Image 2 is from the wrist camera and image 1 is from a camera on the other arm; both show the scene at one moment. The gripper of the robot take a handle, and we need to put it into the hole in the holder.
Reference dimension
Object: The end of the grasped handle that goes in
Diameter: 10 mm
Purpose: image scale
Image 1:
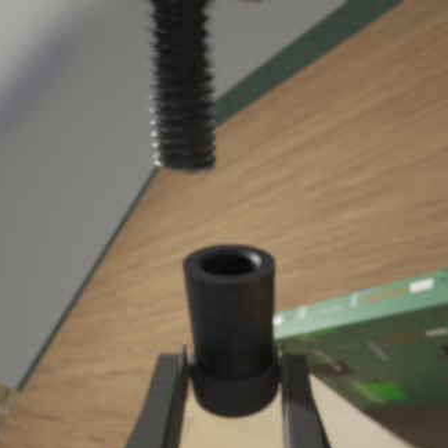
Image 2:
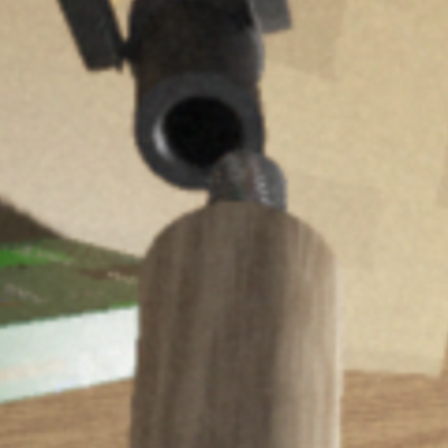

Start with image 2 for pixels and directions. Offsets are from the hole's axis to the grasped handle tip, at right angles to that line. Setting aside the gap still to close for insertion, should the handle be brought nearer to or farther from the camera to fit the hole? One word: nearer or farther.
farther
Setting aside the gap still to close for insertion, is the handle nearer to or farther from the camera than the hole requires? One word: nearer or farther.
nearer
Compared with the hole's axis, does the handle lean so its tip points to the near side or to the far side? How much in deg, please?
Far side, 0.8 degrees
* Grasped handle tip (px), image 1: [186, 165]
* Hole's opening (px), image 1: [229, 262]
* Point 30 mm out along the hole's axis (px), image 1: [219, 76]
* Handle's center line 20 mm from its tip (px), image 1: [179, 6]
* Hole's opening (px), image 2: [200, 135]
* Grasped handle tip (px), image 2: [248, 184]
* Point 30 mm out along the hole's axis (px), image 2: [207, 264]
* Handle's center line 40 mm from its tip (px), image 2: [237, 401]
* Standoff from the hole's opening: 17.7 mm
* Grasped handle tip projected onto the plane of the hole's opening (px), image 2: [240, 115]
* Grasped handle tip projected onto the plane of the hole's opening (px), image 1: [197, 265]
